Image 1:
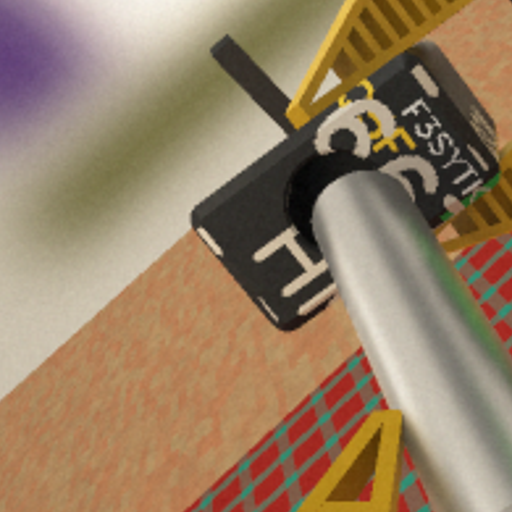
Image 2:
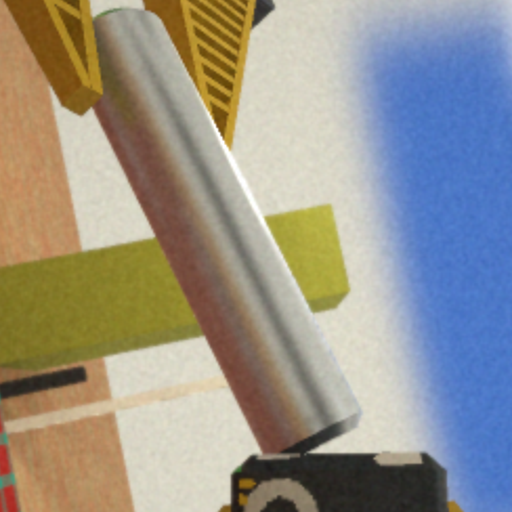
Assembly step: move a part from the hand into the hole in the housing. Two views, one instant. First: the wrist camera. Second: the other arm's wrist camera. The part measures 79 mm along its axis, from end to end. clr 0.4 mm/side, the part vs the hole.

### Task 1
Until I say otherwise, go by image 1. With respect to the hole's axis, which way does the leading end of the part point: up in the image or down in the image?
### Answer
Up
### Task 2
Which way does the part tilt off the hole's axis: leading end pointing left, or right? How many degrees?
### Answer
Left, 20 degrees
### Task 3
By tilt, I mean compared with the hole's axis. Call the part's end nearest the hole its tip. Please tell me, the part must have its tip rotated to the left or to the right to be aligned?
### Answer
To the right.
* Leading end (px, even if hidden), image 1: (359, 210)
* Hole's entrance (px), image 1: (339, 203)
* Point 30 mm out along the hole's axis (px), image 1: (309, 245)
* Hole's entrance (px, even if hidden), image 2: (337, 472)
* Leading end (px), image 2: (320, 446)
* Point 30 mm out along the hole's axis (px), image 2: (335, 296)
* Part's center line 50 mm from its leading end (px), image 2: (185, 179)
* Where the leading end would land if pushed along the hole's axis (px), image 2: (320, 470)
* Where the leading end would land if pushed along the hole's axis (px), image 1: (362, 206)
